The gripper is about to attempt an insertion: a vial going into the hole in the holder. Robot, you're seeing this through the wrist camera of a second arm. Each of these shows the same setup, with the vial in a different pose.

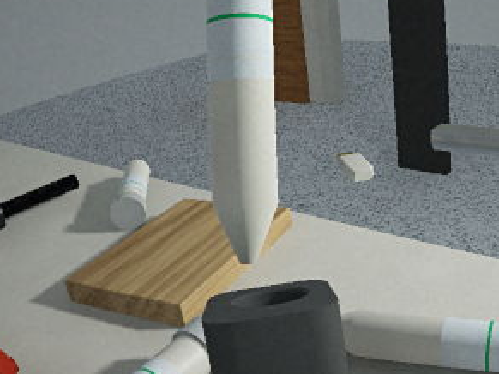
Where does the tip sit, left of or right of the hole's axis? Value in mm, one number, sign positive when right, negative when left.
-5
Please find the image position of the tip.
(248,263)
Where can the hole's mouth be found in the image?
(270,296)
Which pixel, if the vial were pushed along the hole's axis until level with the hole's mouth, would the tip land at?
(253,296)

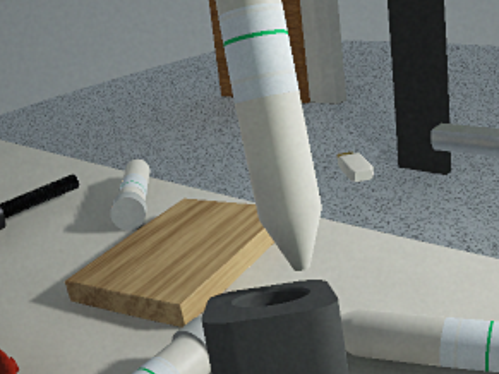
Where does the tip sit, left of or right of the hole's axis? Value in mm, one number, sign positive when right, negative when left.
+10
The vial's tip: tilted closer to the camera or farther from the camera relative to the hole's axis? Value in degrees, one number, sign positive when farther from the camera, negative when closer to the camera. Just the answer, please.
+4
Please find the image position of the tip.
(301,268)
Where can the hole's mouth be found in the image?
(270,296)
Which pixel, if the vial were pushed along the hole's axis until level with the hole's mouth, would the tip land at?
(304,284)

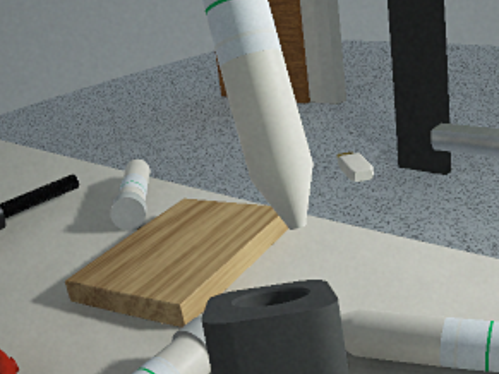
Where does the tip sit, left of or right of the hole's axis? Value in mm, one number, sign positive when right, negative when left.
+11
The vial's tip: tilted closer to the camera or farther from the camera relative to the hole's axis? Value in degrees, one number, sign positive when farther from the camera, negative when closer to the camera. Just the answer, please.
-1
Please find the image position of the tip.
(297,227)
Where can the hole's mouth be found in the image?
(270,296)
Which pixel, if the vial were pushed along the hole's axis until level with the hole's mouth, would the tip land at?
(306,285)

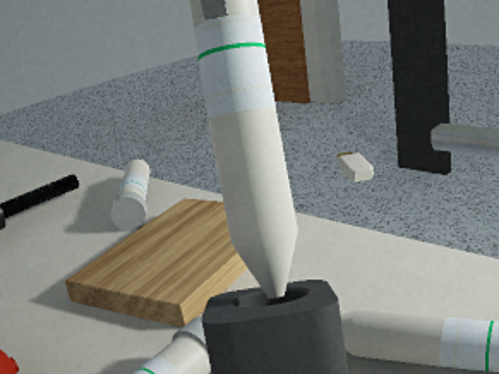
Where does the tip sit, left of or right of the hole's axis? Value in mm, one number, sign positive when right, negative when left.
+2
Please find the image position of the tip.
(276,296)
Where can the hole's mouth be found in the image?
(270,296)
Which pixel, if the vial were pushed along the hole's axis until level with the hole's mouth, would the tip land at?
(276,296)

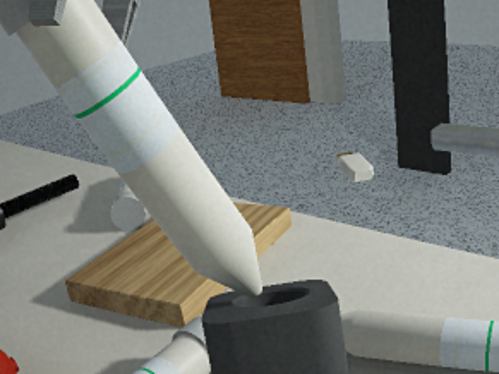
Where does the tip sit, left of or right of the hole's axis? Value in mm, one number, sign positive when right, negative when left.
-4
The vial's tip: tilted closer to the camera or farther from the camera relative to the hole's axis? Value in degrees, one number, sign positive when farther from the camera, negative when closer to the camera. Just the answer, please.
+25
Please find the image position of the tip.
(255,291)
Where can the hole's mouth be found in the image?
(270,296)
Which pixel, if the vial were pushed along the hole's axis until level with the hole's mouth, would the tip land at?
(256,299)
